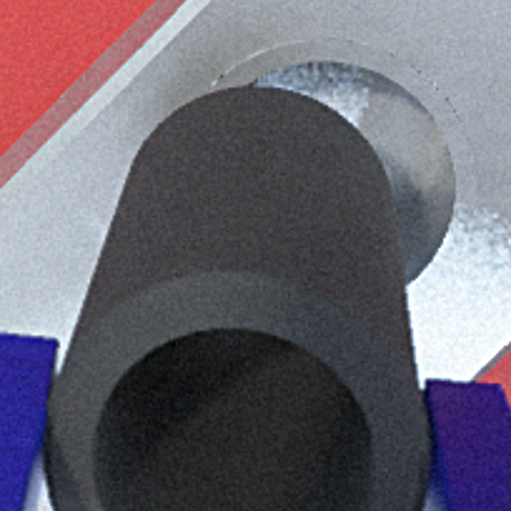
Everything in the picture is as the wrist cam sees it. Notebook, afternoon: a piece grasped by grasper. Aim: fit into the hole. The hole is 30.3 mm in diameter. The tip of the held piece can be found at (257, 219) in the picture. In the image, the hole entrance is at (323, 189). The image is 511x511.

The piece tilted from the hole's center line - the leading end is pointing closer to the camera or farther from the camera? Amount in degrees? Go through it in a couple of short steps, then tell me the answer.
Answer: If it were straight, the piece would be seen about 20° from end-on
It's seen about 19° from end-on
Its tail end leans 20 - 19 = 1° closer to the camera, so its leading end points farther from the camera
Answer: 1° farther
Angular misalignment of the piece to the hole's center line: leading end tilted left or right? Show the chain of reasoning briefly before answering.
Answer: Leading end at (257, 219)
50 mm back along its center line: (236, 430)
If it were straight, that would be at (266, 438)
The difference has a component of 28.5 px left
At about 12.52 px/mm, that's 28.5 / 12.52 = 2.3 mm
Its tail end leans asin(2.3 / 50) = 3° that way, so its leading end points right
Answer: Right
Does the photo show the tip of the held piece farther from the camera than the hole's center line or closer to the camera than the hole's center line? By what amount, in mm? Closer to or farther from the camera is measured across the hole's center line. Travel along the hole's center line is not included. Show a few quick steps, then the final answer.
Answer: Leading end at (257, 219), hole at (323, 189)
Gap along the axis ≈ 10.8 mm
Pushed straight in, it lands at (255, 187)
Its miss has a component of 7.9 px closer to the camera
Scale that way ≈ 8.4 px/mm
Offset = 7.9 / 8.4 = 0.9 mm
Answer: 0.9 mm closer
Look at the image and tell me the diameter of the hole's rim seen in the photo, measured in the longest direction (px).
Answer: 263
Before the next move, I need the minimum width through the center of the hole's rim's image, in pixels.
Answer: 252
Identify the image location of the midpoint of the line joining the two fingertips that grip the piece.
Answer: (236, 407)
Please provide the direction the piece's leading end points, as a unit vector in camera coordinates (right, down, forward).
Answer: [0.09, -0.11, 0.99]
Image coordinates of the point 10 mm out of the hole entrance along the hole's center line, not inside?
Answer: (328, 219)
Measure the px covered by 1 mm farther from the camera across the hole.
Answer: 8.4
